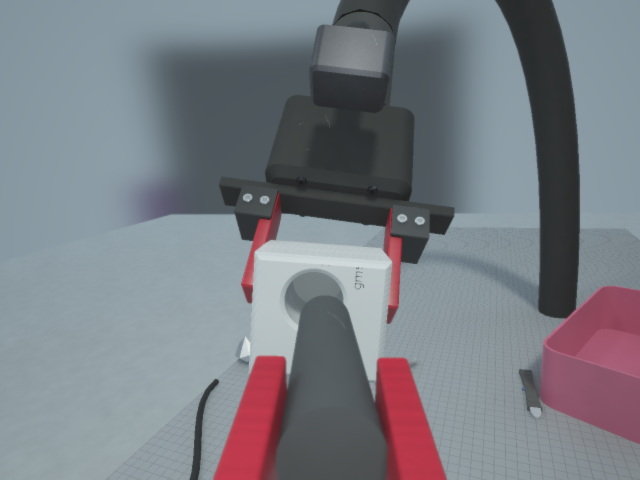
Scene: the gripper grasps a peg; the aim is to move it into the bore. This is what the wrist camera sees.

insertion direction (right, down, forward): [0.02, -0.13, 0.99]
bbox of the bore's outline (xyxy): [283, 272, 343, 330]
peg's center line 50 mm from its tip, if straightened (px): (320, 390)
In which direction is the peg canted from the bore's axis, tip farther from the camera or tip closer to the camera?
farther
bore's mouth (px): (313, 302)
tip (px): (324, 320)
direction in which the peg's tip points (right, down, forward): [-0.02, -0.09, 1.00]
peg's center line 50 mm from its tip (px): (328, 382)
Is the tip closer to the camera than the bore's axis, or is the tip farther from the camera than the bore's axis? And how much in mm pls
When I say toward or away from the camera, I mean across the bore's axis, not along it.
farther, 2.8 mm
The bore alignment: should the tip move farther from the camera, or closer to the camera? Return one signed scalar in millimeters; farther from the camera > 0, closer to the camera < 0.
-2.8
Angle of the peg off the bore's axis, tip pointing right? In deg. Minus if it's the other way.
-2
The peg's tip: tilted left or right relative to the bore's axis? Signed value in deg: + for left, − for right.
2
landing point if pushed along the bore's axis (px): (325, 310)
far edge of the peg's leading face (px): (321, 344)
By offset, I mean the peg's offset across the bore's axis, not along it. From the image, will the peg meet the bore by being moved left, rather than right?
Yes
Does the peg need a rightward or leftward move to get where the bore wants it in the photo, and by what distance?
Leftward, 4.7 mm
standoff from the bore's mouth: 11.0 mm
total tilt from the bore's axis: 3°
